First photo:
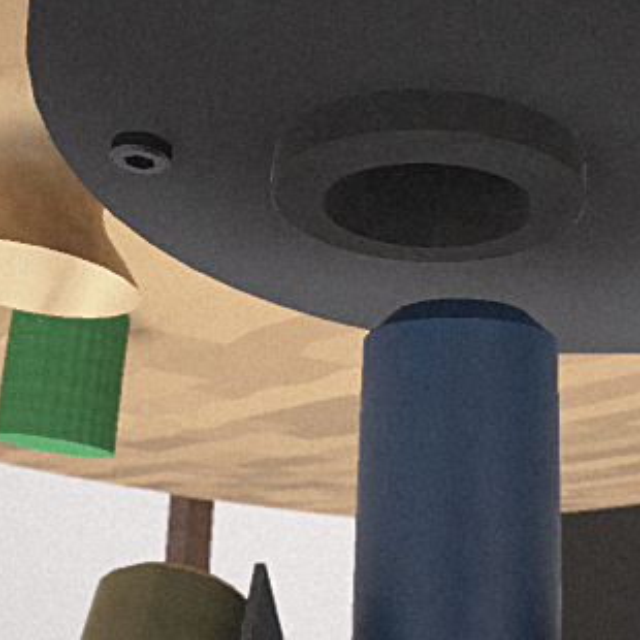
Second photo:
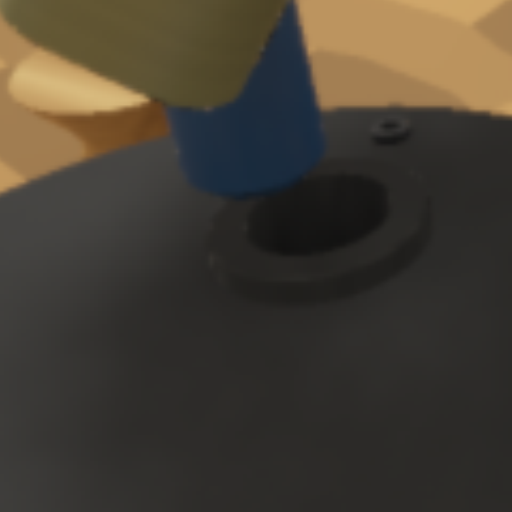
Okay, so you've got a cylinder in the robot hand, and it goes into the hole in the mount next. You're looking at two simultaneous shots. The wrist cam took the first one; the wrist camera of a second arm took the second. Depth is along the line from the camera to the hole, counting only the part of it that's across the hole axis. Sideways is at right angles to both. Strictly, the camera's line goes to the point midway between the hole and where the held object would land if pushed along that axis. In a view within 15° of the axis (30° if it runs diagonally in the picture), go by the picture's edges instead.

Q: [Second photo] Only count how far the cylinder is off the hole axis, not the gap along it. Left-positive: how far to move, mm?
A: -4.8 mm

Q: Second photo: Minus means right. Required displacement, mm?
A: -4.8 mm

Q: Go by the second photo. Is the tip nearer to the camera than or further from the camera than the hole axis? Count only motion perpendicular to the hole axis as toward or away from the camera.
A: nearer
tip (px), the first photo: [460, 319]
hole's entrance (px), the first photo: [428, 209]
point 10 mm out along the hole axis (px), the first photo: [424, 343]
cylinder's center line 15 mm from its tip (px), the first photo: [457, 522]
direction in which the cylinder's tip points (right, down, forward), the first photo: [0.01, -0.89, 0.46]
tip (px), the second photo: [259, 171]
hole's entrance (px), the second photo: [319, 213]
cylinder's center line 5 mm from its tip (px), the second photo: [248, 129]
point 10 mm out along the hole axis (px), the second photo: [301, 131]
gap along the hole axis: 7.0 mm
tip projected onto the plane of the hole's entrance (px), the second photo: [273, 228]
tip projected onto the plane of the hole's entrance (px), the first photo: [462, 232]
